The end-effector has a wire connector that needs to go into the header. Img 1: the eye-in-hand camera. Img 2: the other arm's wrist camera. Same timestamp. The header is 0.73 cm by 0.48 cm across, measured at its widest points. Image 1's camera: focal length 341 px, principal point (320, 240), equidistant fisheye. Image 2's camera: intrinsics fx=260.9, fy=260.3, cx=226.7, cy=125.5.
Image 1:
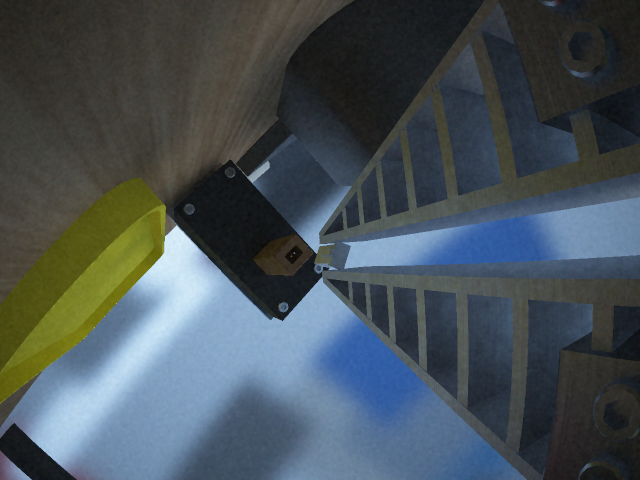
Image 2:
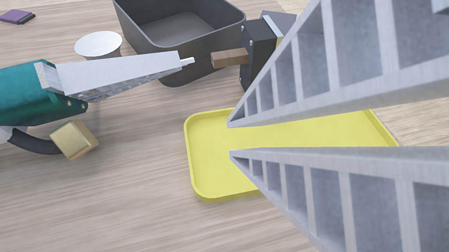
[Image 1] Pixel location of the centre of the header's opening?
(294, 254)
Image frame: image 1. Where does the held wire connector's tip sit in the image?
(321, 256)
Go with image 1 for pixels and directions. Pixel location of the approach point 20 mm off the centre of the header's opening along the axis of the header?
(312, 252)
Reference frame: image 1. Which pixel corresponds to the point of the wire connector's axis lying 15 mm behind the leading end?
(337, 255)
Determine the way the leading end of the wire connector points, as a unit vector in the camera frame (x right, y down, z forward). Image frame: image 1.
[-0.34, 0.06, 0.94]
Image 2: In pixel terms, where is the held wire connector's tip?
(193, 59)
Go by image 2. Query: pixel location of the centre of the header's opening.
(212, 60)
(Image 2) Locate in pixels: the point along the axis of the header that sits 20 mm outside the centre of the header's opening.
(194, 63)
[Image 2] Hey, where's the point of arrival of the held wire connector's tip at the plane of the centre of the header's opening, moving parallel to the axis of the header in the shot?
(211, 56)
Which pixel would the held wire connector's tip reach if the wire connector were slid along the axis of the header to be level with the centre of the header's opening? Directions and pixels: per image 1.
(302, 258)
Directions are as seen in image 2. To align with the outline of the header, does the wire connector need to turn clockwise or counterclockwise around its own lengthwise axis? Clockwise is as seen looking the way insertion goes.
clockwise
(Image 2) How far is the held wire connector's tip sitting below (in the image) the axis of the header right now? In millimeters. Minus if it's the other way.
-4.2
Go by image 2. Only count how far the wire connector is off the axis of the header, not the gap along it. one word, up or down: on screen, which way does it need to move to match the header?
down
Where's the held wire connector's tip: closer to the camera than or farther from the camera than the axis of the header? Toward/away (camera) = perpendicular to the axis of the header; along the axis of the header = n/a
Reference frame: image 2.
closer
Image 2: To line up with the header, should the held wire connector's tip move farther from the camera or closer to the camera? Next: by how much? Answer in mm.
farther, 1.0 mm
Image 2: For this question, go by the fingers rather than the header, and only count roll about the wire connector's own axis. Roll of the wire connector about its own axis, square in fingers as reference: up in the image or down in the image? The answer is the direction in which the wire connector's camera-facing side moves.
down
